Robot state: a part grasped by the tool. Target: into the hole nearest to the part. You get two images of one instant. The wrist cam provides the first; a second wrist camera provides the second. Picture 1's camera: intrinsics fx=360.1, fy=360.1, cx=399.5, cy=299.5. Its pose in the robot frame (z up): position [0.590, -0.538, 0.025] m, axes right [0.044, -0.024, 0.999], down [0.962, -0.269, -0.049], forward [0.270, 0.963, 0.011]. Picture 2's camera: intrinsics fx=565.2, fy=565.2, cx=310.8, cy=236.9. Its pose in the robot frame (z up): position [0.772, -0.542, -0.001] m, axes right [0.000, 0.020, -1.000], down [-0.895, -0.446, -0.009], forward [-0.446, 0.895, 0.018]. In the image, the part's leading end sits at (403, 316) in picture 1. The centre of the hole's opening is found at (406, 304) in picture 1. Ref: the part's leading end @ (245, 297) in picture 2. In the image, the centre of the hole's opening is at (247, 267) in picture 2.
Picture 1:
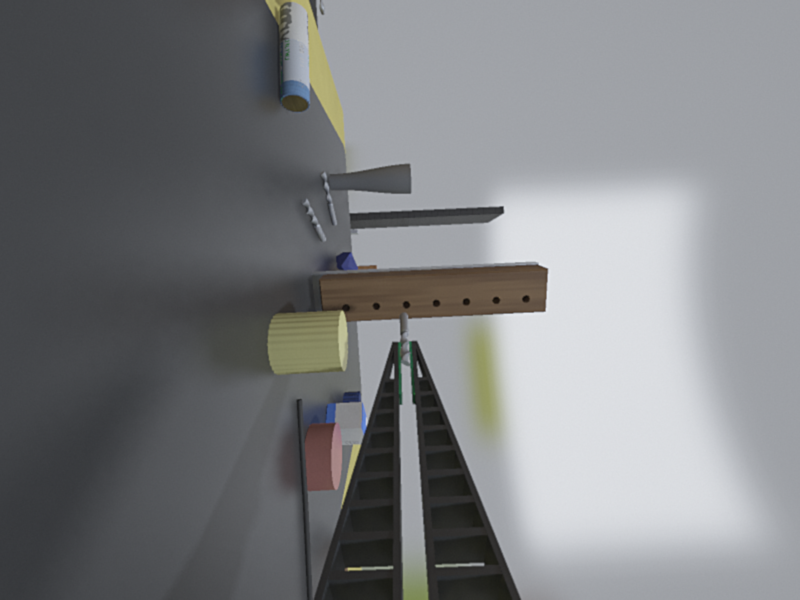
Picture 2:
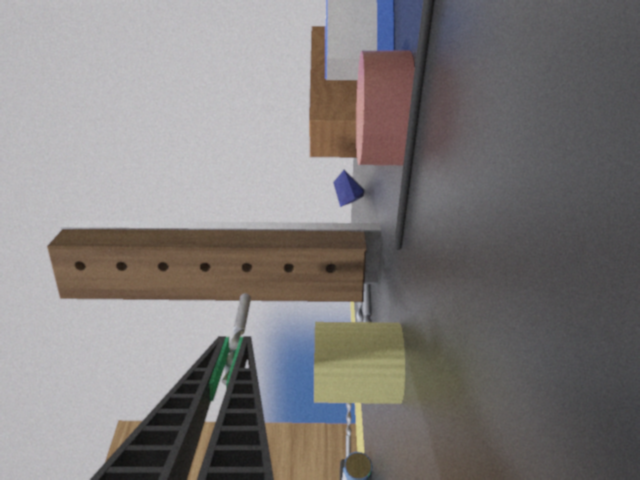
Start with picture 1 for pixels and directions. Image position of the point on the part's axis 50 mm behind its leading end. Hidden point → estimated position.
(405, 359)
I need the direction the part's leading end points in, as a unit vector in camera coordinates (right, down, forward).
[-0.01, -0.31, 0.95]
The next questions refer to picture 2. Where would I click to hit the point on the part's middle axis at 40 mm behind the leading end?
(233, 358)
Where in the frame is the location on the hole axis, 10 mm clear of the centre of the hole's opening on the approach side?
(244, 280)
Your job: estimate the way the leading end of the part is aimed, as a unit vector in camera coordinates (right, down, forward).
[0.00, -0.40, 0.91]
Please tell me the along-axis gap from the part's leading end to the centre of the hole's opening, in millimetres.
23.0 mm
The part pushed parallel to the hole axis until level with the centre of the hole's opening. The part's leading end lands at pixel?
(252, 268)
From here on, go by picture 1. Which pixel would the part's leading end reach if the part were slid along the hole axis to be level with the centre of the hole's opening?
(402, 304)
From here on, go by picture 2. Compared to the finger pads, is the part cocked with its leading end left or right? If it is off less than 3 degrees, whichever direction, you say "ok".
ok
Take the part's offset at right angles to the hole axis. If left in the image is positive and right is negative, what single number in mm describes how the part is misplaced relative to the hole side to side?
-2.2 mm
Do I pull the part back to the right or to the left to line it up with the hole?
left
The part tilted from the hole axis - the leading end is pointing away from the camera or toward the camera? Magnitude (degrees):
Away, 4 degrees
